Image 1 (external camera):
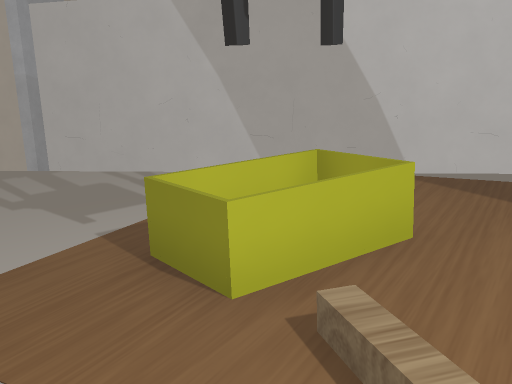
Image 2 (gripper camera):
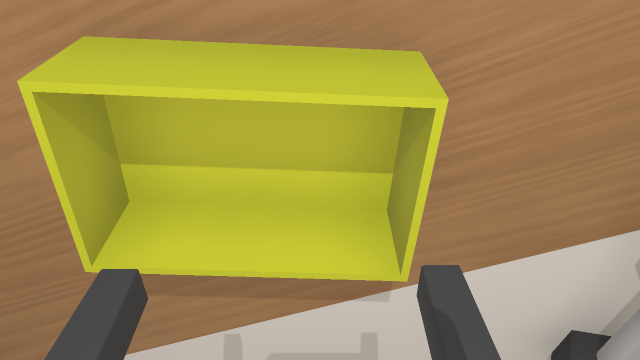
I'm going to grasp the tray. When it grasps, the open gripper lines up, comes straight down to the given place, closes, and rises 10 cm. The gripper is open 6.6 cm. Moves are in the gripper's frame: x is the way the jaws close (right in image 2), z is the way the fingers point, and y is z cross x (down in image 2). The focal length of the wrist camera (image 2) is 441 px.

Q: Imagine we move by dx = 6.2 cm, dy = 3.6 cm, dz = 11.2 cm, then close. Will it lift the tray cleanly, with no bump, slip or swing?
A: Yes.
